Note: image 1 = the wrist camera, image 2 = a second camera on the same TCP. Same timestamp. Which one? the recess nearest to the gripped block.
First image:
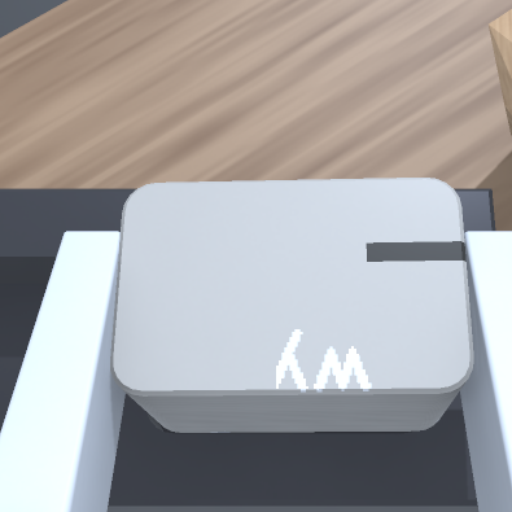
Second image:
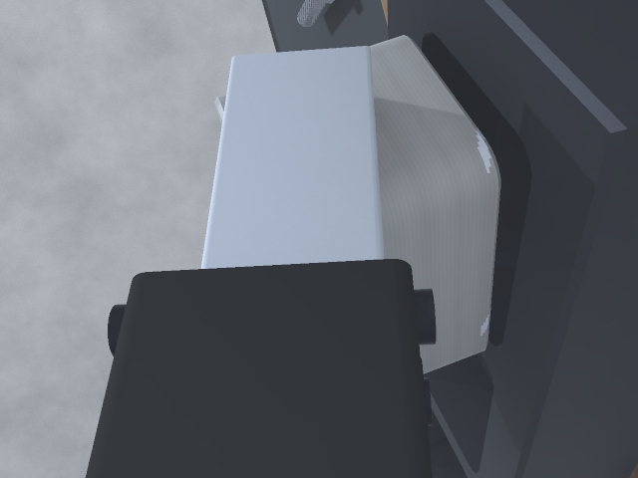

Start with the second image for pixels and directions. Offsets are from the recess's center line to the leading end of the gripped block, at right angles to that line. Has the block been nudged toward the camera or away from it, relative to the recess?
Toward it
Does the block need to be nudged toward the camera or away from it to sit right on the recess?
Away from it
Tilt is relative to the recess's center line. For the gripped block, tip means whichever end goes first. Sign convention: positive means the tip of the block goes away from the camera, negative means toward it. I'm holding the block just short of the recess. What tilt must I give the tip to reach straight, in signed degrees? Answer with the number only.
3
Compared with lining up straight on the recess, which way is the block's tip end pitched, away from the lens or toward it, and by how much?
Toward the lens, 3°
